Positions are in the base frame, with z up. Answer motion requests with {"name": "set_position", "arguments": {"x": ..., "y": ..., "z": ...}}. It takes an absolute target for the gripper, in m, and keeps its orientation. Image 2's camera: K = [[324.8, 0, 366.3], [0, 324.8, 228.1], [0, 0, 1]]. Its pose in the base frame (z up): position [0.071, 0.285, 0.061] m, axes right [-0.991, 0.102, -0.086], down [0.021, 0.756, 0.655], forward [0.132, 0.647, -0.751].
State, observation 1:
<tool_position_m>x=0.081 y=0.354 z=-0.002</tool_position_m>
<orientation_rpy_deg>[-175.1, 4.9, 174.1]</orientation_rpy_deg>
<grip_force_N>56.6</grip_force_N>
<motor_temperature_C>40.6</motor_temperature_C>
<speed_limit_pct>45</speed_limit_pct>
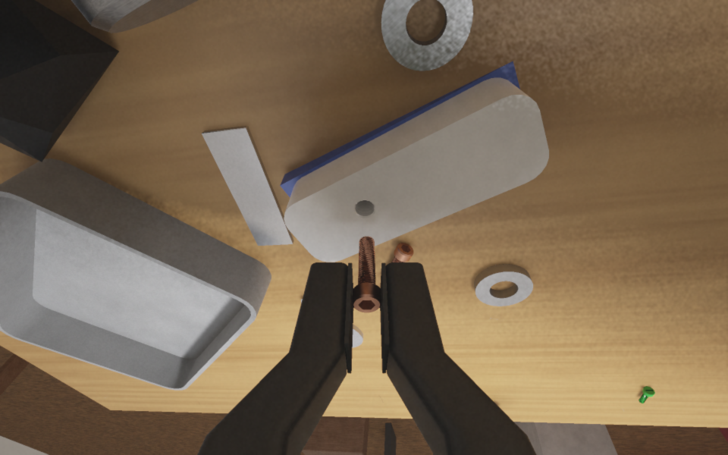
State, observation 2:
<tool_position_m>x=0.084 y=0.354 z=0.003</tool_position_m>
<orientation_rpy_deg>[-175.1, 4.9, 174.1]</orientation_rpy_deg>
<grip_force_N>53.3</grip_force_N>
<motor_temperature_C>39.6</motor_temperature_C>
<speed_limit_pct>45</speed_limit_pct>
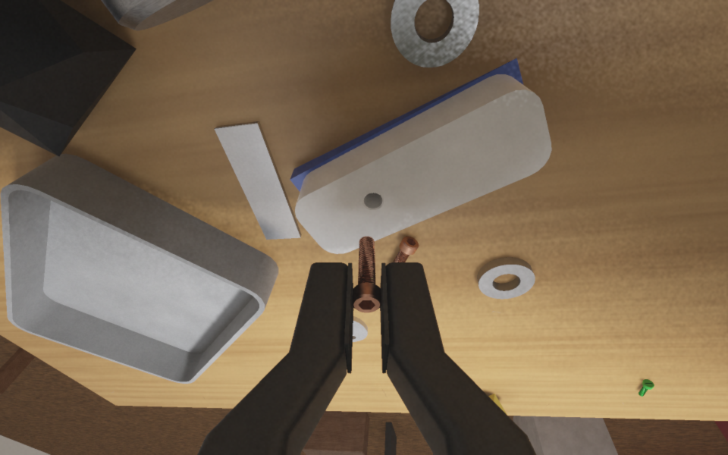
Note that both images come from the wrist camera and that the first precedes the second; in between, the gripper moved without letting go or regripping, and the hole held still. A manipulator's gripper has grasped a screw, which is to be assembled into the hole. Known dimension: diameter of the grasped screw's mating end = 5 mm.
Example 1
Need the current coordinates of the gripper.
x=0.084 y=0.354 z=0.003
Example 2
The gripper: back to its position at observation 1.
{"name": "set_position", "arguments": {"x": 0.081, "y": 0.354, "z": -0.002}}
